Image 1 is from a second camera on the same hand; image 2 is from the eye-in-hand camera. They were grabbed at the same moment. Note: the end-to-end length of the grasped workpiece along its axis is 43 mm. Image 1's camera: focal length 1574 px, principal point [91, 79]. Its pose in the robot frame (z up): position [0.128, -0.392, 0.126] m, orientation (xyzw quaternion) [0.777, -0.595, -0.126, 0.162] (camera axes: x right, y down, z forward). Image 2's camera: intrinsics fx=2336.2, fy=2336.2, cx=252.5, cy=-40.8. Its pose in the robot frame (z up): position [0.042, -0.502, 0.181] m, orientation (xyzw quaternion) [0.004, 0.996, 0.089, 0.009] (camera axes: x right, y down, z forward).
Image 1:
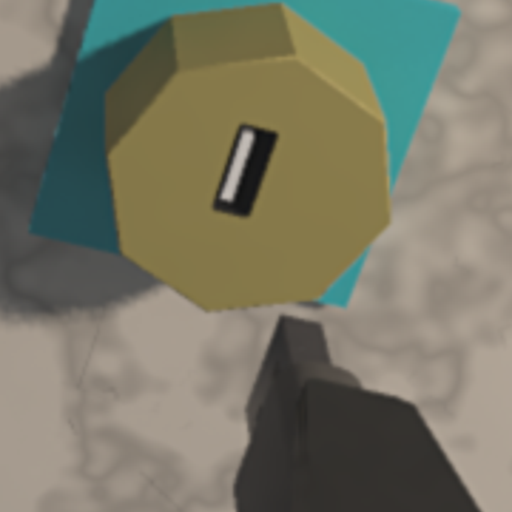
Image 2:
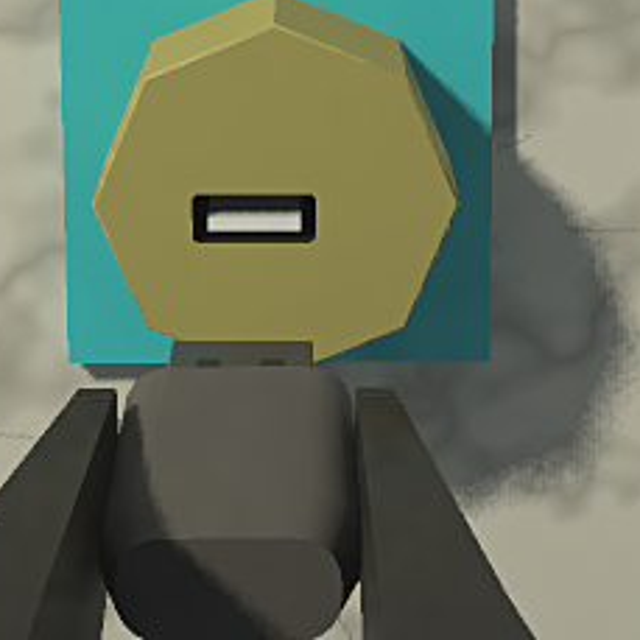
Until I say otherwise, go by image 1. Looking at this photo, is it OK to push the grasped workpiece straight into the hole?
Yes. It's lined up and straight, so slide it straight in.
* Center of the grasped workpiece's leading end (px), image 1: [282, 366]
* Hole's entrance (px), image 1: [244, 171]
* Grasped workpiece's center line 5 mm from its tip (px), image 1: [288, 395]
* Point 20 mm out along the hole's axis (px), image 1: [260, 251]
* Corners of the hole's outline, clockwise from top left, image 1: [239, 122], [280, 132], [249, 219], [210, 209]
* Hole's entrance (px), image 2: [253, 218]
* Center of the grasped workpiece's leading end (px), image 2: [242, 365]
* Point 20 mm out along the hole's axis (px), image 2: [250, 278]
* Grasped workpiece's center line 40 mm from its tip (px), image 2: [229, 570]
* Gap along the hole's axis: 4.34 cm
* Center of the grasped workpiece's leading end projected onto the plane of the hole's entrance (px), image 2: [251, 218]
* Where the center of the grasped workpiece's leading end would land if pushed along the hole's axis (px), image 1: [245, 170]
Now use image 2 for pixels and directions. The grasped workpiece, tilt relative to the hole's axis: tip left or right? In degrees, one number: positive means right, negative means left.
0
